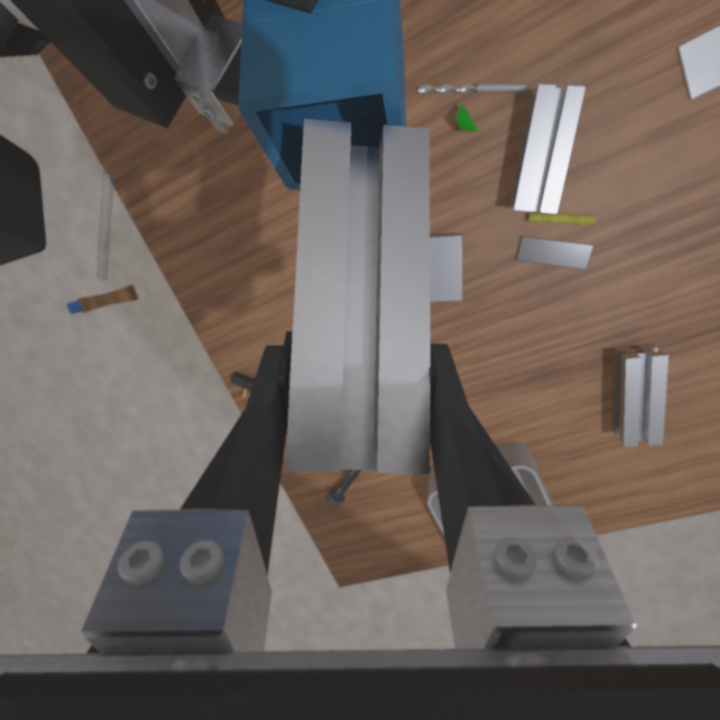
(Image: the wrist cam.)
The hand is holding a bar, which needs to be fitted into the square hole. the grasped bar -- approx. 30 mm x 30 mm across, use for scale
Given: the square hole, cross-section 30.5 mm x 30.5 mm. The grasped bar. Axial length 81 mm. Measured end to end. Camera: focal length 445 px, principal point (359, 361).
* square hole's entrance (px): (332, 144)
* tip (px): (362, 162)
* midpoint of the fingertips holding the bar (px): (356, 359)
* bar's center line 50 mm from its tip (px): (357, 342)
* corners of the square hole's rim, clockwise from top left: (255, 111), (382, 93), (395, 172), (295, 183)
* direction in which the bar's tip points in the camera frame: [0.03, -0.98, 0.17]
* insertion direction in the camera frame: [-0.01, -0.98, 0.18]
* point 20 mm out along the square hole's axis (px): (332, 214)
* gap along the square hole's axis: 3 mm
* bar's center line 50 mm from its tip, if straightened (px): (364, 342)
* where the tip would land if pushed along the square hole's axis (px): (362, 152)

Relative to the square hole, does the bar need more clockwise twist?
No.

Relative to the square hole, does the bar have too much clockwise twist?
Yes.

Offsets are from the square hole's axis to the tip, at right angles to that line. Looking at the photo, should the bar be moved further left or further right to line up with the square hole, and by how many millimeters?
Further left, 8 mm

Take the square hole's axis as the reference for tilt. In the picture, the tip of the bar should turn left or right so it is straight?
left

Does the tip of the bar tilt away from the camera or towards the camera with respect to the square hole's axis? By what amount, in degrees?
0 degrees

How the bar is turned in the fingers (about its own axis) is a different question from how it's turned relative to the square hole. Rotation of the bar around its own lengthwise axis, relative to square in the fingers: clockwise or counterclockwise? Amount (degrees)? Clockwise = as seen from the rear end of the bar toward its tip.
clockwise, 4 degrees

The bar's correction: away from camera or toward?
Toward the camera.

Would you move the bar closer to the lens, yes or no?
Yes

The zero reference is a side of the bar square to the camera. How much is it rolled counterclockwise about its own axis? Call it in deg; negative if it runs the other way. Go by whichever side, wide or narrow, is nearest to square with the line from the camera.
-4
